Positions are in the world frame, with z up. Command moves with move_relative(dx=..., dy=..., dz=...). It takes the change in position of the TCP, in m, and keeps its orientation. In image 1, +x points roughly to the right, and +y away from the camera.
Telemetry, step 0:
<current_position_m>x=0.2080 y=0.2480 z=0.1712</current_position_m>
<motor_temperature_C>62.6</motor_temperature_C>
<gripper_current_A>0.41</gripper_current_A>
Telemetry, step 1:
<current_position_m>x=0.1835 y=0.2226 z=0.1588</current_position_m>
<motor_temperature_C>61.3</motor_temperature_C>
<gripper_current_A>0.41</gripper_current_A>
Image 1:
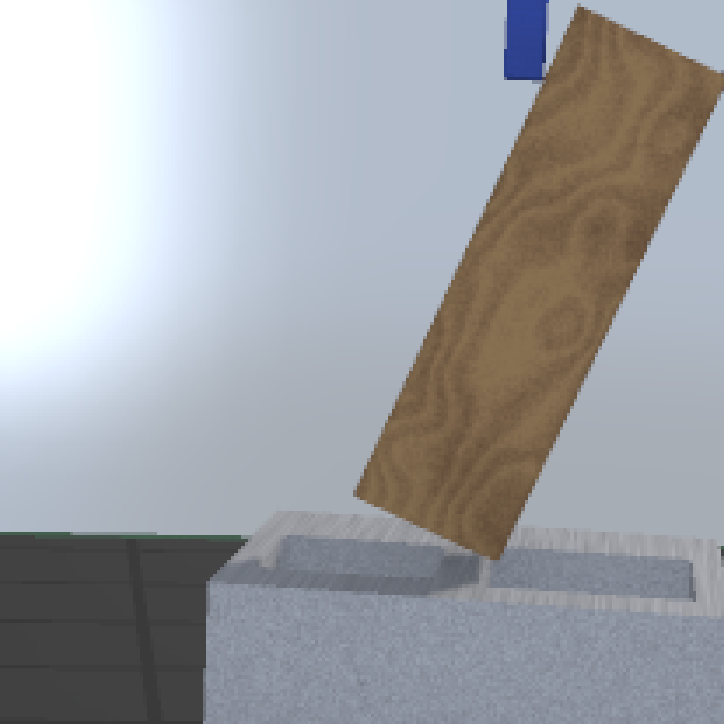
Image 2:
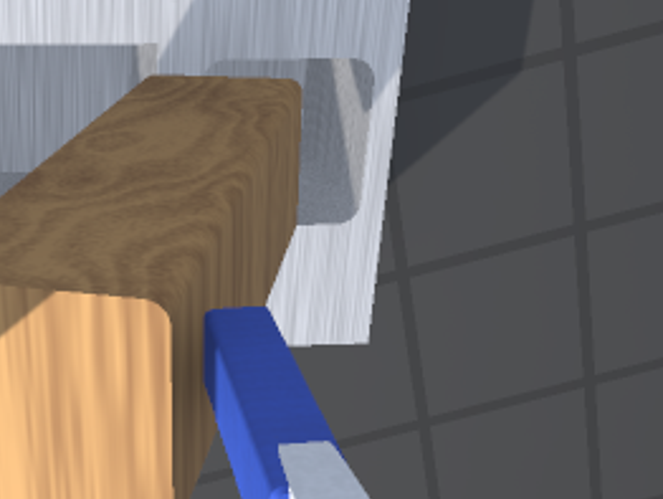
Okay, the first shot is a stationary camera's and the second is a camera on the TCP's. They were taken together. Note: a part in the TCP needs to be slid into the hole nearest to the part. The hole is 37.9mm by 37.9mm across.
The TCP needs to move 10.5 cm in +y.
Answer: move_relative(dx=0.0000, dy=0.1050, dz=0.0000)
